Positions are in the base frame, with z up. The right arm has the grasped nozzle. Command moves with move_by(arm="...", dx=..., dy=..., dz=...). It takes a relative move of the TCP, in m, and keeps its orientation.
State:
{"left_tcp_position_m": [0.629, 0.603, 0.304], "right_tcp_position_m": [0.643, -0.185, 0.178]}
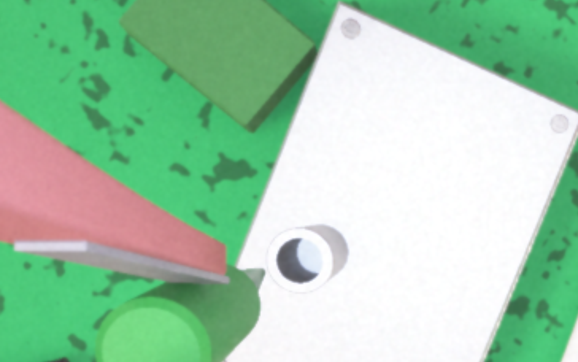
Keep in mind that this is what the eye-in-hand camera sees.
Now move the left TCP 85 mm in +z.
move_by(arm="left", dx=0.000, dy=0.000, dz=0.085)
